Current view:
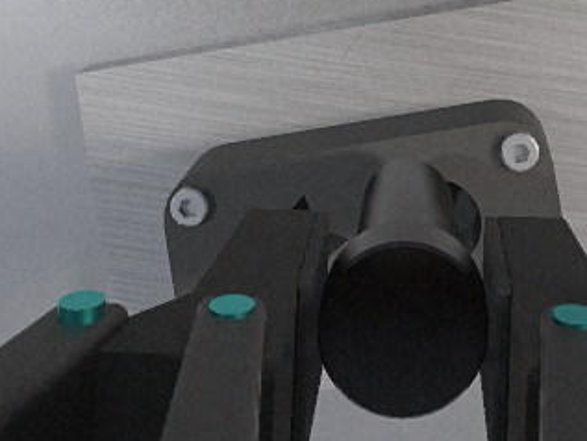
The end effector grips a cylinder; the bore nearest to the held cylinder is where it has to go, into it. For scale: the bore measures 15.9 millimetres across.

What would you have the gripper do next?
Swing the cylinder's back end 2° left, pivoting on its tip. Move the cylinder 5.4 mm right and 6.3 mm away from the camera. Then guide it straight in.
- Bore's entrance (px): (436, 224)
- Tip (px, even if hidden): (407, 203)
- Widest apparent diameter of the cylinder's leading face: 81 px
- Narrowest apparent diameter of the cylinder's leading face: 79 px
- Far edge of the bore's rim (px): (432, 270)
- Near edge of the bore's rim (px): (441, 179)
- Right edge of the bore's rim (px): (481, 229)
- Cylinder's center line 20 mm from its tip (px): (406, 248)
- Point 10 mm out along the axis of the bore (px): (435, 248)
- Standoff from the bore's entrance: 8.3 mm
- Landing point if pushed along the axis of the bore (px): (410, 186)
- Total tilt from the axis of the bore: 3°
